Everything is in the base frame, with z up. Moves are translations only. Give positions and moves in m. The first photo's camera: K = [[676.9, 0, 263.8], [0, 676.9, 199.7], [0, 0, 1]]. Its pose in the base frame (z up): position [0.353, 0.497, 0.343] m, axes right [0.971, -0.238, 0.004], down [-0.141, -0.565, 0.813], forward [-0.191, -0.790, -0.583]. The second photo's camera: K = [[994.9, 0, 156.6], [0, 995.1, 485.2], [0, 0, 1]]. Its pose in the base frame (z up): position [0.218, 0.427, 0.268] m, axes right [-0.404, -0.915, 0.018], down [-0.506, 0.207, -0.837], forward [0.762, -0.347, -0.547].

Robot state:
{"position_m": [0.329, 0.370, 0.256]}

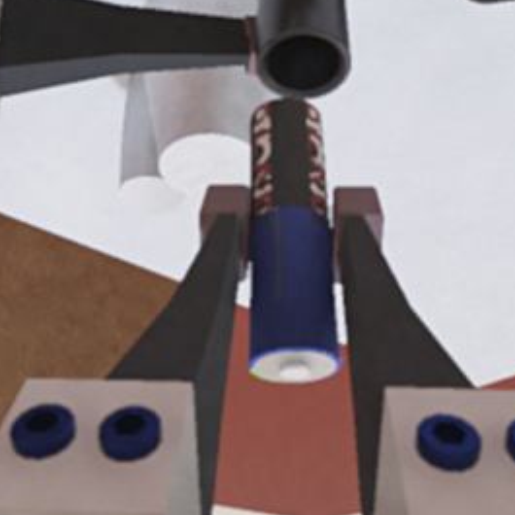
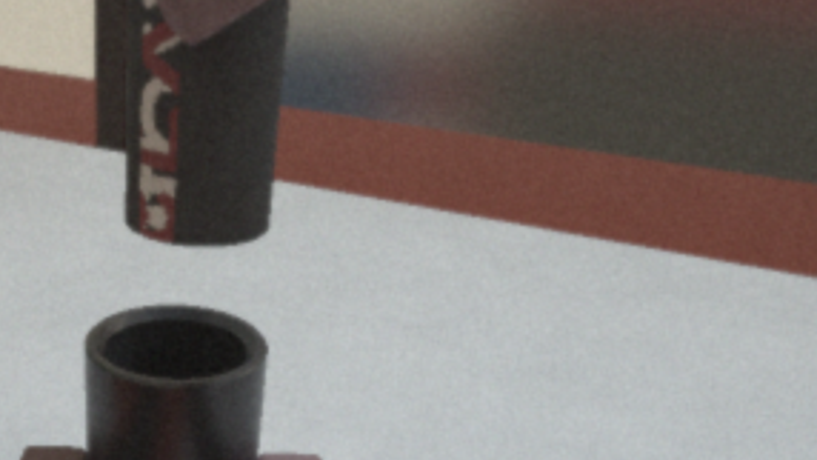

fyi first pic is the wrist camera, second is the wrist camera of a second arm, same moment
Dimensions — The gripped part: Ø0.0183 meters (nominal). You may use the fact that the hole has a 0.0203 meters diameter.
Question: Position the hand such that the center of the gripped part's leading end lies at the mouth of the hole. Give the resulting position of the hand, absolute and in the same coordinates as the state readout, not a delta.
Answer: [0.334, 0.370, 0.238]
